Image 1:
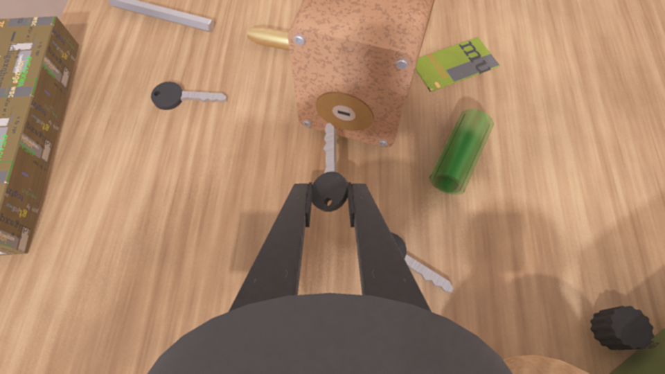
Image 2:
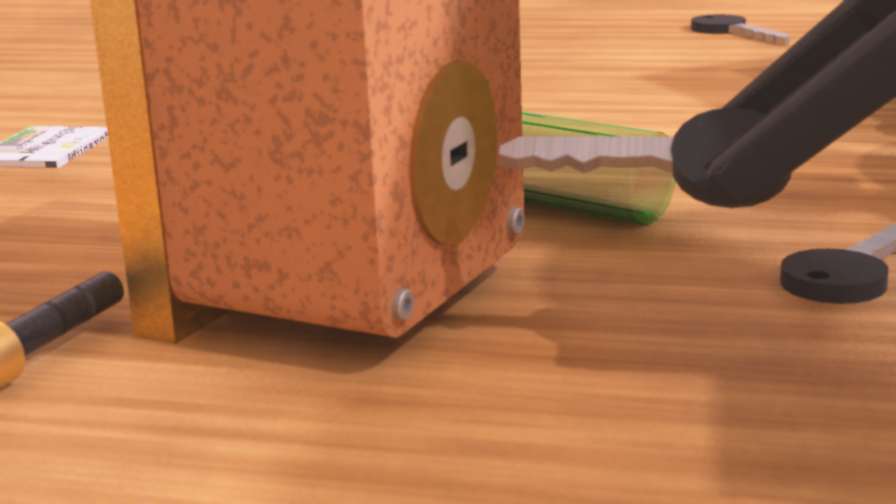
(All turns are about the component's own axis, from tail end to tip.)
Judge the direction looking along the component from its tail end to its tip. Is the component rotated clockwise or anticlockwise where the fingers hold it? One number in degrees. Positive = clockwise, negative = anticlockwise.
-29
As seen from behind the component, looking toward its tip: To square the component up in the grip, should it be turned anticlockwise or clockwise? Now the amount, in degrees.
Clockwise, 29 degrees
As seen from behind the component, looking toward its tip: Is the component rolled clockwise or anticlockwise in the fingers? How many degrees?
Anticlockwise, 29 degrees
